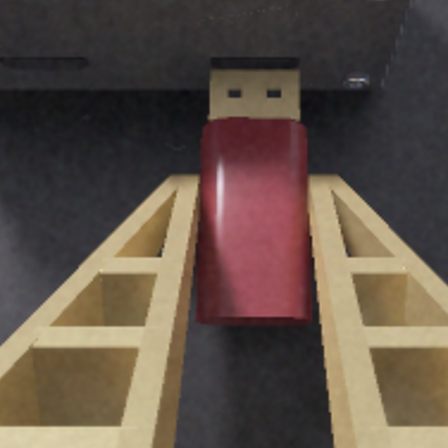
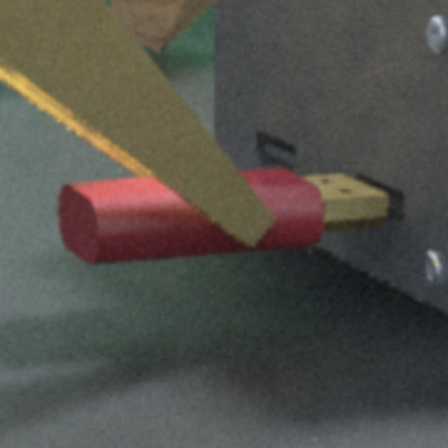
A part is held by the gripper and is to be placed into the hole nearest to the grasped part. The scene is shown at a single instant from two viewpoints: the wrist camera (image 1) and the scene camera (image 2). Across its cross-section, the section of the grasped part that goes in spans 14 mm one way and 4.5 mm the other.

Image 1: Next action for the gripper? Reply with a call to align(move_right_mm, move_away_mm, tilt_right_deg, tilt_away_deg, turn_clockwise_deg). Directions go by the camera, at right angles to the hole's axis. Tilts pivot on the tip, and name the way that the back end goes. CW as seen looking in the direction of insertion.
align(0.1, 0.1, 0, 0, 0)
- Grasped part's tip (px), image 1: (254, 75)
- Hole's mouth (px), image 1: (255, 64)
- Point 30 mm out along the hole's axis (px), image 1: (255, 250)
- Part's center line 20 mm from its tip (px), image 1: (254, 195)
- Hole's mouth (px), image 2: (379, 201)
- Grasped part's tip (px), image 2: (365, 201)
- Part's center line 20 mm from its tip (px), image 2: (217, 212)
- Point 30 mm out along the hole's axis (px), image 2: (155, 218)
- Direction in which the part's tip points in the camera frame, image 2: [0.91, -0.04, 0.41]
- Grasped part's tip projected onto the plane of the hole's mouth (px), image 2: (379, 200)
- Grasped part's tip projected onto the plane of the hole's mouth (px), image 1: (254, 64)
